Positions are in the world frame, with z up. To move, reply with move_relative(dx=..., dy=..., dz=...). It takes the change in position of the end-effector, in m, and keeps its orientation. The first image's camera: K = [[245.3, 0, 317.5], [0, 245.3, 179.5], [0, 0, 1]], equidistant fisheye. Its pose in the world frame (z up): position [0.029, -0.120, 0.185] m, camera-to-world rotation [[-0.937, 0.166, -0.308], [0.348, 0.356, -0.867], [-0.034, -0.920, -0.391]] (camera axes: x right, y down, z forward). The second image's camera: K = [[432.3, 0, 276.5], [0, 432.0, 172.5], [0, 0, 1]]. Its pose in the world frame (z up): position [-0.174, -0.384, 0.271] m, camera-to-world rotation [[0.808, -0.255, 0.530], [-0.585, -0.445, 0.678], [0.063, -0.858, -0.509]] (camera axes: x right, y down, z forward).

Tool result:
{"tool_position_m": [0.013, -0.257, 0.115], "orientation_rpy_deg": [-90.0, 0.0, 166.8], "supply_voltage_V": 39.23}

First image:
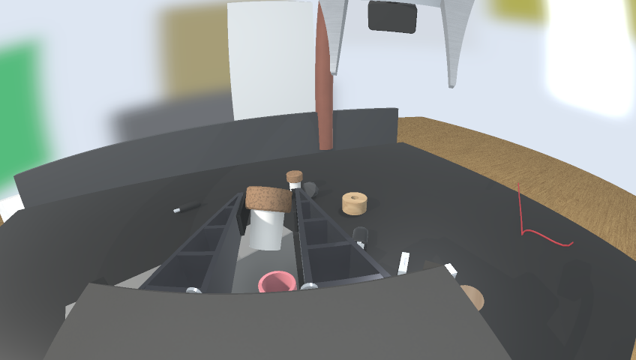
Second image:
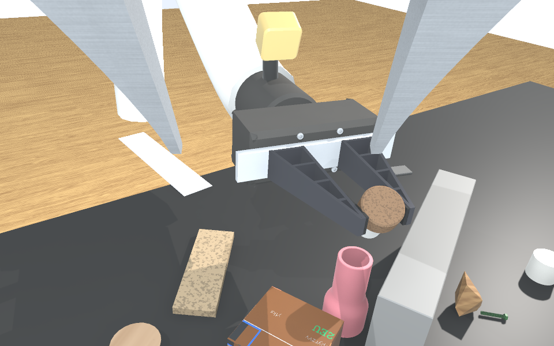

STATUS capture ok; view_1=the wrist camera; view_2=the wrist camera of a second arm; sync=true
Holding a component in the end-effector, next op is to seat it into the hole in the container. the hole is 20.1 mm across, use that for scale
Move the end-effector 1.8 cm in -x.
move_relative(dx=-0.018, dy=0.000, dz=0.000)
